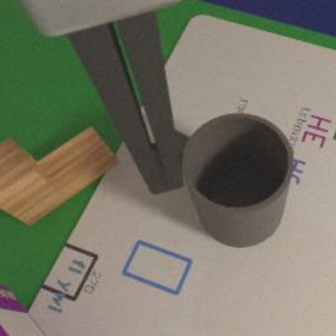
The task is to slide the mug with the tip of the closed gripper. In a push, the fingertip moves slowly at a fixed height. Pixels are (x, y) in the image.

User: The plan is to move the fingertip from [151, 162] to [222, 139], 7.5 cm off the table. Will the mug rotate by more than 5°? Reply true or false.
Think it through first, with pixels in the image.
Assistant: In the image, it goes mostly right.
The center of mass is at [232, 185]. Projected to the push's height, it's at [229, 159].
The push's line passes above the center of mass.
Pushing right, above the center of mass, turns it clockwise.
Answer: true
